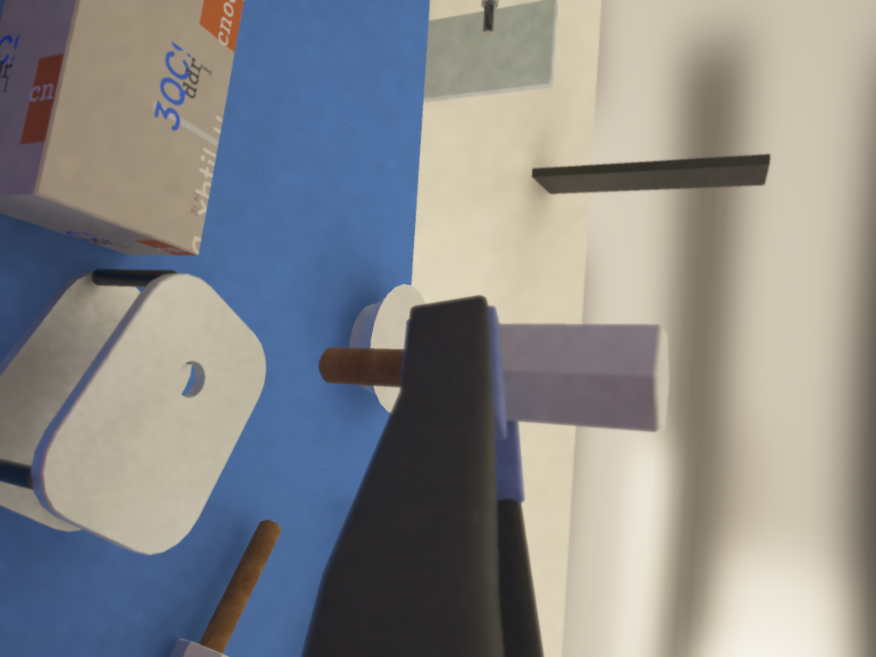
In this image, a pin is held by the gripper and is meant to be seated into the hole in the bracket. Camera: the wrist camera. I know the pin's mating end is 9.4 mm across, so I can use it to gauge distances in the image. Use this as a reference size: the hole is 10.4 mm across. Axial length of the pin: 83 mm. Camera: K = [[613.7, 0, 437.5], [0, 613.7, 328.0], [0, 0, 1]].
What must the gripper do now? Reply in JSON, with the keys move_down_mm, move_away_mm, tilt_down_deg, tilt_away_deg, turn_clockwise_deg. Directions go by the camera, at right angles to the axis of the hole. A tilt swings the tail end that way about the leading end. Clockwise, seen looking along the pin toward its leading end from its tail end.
{"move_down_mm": 7.6, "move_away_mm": -4.4, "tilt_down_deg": 2, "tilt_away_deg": 1, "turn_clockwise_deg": 0}
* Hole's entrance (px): [191, 379]
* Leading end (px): [325, 365]
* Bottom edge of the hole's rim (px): [188, 397]
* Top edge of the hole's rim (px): [193, 361]
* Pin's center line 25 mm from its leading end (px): [409, 368]
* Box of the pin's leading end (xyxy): [318, 353, 332, 376]
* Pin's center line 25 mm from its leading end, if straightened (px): [410, 372]
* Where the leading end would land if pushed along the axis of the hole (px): [206, 354]
